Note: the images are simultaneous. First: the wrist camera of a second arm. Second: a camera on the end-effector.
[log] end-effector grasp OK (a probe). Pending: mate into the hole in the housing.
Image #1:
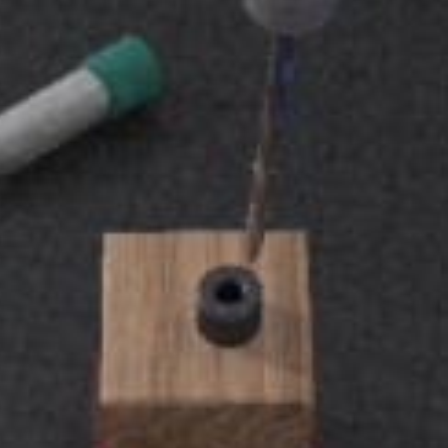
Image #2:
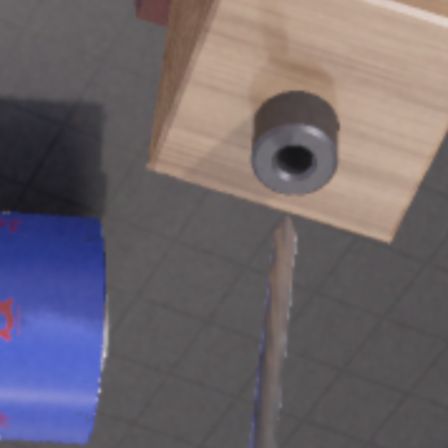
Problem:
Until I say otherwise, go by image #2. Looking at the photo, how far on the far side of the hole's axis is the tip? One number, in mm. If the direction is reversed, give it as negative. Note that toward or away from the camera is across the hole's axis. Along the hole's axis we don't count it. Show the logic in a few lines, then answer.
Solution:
Image #2: tip at (287, 216), hole at (294, 162)
Image #1: tip at (251, 262), hole at (229, 290)
Let g be the gap along the axis, d the offset away from image #2's camera, and s the offset to the right in image #2
s ≈ -0.4 mm
In image #2 it looks 4.6 mm out along the axis: 0.57 g + 0.82 d = 4.6
In image #1 it looks 2.3 mm across the axis (right is positive): 0.93 d - 0.36 s = 2.3
Solving: g = 4.7 mm, d = 2.3 mm
Answer: 2.3
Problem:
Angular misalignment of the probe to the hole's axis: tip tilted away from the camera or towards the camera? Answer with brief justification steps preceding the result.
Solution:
Tip at (287, 216)
20 mm back along its center line: (270, 374)
If it were straight, that would be at (279, 367)
The difference has a component of 7.9 px away from the camera
At about 9.69 px/mm, that's 7.9 / 9.69 = 0.8 mm
Its tail end leans asin(0.8 / 20) = 2° that way, so its tip points towards the camera
Answer: Towards
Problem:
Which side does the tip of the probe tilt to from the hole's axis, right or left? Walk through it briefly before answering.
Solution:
Tip at (287, 216)
20 mm back along its center line: (270, 374)
If it were straight, that would be at (279, 367)
The difference has a component of 9.1 px left
At about 12.85 px/mm, that's 9.1 / 12.85 = 0.7 mm
Its tail end leans asin(0.7 / 20) = 2° that way, so its tip points right
Answer: Right
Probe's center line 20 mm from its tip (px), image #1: (268, 143)
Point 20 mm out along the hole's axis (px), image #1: (234, 174)
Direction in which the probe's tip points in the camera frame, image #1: [-0.03, 0.39, 0.92]
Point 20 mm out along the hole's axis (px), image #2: (287, 306)
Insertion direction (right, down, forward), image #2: [0.13, -0.61, 0.78]
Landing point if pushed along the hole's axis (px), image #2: (288, 184)
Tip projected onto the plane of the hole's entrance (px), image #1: (250, 288)
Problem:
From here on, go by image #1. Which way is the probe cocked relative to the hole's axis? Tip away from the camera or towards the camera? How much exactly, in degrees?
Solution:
1 degree away
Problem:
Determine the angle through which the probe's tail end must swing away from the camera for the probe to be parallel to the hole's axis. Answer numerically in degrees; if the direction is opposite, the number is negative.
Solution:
1
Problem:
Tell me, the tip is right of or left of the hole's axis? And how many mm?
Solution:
2.3 mm right
